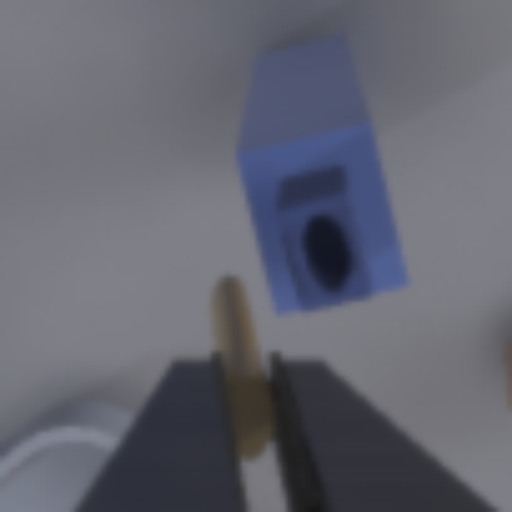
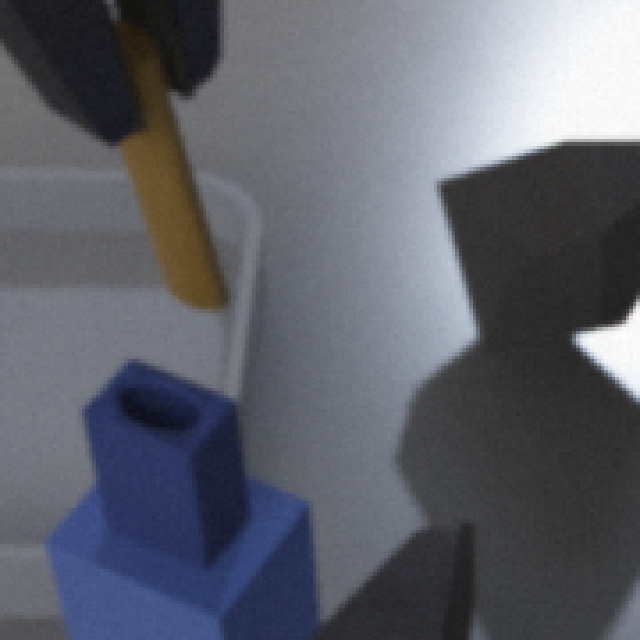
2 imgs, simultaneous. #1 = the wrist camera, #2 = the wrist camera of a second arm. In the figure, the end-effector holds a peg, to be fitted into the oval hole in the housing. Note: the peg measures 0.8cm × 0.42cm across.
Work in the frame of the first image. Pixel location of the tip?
[229, 311]
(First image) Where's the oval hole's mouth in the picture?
[325, 253]
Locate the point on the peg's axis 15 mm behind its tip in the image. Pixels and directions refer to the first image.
[239, 362]
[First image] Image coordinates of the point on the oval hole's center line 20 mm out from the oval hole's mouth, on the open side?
[329, 303]
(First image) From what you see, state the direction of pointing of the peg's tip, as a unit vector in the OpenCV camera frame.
[0.00, -0.26, 0.97]
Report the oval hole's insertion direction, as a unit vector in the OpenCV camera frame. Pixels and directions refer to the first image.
[0.10, -0.19, 0.98]
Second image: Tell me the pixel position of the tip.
[196, 288]
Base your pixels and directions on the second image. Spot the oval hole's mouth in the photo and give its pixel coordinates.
[158, 404]
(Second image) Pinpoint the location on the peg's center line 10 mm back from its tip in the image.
[172, 210]
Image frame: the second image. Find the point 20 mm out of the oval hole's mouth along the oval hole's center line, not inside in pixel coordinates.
[130, 240]
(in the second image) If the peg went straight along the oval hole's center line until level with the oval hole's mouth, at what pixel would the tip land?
[201, 318]
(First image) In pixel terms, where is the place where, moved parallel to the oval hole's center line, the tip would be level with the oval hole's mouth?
[230, 301]
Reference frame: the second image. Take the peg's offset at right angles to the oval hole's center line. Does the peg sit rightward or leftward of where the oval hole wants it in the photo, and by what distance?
Rightward, 5.0 mm
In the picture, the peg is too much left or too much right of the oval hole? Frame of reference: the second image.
Too much right
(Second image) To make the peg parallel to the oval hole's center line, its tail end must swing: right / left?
right
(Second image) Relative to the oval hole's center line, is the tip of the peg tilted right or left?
right
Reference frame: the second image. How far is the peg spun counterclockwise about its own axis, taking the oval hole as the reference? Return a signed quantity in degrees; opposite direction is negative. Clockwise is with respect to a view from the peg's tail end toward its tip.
-15
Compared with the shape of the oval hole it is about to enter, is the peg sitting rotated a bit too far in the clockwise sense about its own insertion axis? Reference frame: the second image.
Yes
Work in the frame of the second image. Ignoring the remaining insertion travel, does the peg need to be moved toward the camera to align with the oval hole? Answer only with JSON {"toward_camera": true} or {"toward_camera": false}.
{"toward_camera": true}
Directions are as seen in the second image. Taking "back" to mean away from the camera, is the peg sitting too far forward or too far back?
too far back
